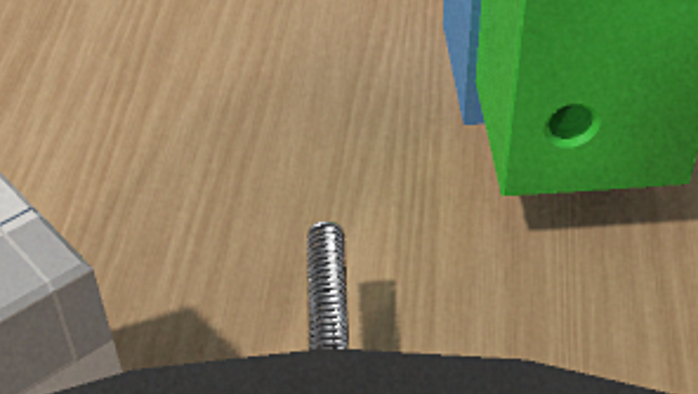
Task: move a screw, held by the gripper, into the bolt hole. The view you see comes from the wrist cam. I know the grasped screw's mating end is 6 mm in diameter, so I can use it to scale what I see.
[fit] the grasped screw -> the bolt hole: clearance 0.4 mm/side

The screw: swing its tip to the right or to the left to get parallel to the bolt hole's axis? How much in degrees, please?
2° left
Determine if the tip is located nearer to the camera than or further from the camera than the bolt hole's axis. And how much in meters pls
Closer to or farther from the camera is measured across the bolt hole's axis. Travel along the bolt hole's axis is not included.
0.0028 m further
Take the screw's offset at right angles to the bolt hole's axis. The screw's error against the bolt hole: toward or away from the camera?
Away
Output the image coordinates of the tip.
(325, 233)
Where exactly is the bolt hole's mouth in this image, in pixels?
(571, 126)
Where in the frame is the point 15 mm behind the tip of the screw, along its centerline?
(327, 306)
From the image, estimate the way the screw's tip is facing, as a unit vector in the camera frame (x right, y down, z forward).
[-0.02, -0.75, 0.66]
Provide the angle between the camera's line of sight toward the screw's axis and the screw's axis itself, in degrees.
45
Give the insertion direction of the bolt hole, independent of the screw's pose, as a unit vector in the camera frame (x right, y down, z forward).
[-0.06, -0.75, 0.66]
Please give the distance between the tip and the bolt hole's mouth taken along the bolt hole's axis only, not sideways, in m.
0.0101
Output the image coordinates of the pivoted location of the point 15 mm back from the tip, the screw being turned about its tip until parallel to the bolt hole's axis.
(331, 306)
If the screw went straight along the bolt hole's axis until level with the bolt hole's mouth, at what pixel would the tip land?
(322, 188)
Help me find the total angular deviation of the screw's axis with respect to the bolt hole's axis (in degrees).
2
